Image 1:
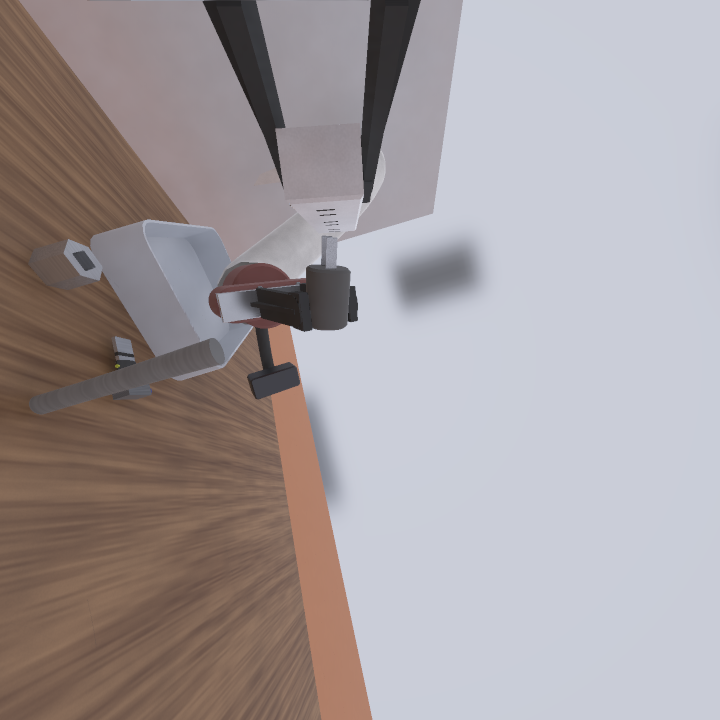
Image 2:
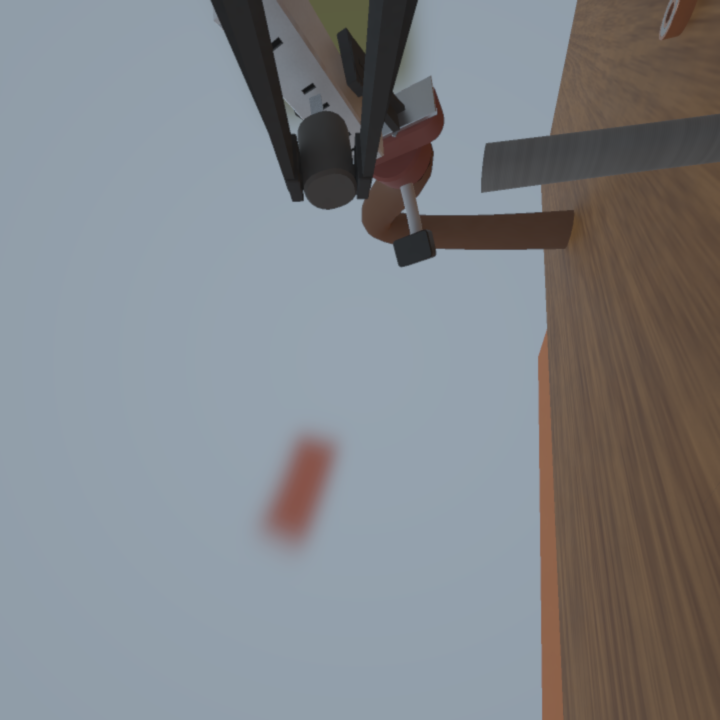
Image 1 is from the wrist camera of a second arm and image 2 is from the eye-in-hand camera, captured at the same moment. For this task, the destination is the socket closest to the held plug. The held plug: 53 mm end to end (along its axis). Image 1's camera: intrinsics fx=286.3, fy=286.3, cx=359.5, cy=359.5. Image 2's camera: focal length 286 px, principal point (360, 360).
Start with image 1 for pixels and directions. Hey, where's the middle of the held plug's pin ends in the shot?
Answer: (329, 236)

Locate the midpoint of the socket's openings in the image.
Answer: (331, 223)

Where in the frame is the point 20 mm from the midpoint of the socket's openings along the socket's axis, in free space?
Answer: (334, 260)

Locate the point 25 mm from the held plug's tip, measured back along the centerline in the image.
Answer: (328, 280)

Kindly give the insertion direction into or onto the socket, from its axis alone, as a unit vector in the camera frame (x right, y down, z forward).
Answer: [-0.07, -0.94, -0.32]

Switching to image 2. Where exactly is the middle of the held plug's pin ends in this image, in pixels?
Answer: (319, 108)

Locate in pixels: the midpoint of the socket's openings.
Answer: (316, 98)

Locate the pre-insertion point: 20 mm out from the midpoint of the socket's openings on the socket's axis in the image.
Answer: (318, 134)

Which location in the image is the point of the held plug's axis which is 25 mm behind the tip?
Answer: (324, 146)

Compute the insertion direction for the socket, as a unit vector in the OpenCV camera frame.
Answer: [-0.07, -1.00, 0.02]

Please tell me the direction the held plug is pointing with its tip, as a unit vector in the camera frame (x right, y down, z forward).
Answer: [-0.14, -0.97, 0.20]

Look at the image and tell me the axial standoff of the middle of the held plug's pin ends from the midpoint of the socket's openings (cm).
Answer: 0.68 cm

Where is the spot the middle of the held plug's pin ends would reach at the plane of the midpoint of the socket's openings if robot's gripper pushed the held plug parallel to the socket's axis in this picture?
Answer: (318, 96)

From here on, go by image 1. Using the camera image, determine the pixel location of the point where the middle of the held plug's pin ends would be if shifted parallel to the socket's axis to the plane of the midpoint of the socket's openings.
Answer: (328, 223)

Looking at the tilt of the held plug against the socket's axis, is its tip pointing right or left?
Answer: right

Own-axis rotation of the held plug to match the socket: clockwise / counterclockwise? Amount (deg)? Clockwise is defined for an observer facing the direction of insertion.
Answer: counterclockwise, 15°

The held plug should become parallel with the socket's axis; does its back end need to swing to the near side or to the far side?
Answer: near side

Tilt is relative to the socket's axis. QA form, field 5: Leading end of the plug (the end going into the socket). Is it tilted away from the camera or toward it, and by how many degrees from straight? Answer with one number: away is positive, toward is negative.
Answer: -8°

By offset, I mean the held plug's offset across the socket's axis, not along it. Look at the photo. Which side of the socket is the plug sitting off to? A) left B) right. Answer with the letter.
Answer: A

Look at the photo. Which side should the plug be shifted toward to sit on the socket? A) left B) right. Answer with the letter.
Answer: B

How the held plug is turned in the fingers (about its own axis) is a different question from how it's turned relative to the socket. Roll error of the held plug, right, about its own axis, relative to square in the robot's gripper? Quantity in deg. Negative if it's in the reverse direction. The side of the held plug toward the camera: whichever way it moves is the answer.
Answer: -17

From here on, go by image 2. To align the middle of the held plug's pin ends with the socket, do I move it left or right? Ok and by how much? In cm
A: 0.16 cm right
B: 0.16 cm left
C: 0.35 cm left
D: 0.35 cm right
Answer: B

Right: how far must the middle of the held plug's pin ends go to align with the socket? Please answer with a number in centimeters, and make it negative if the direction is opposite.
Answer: -0.16
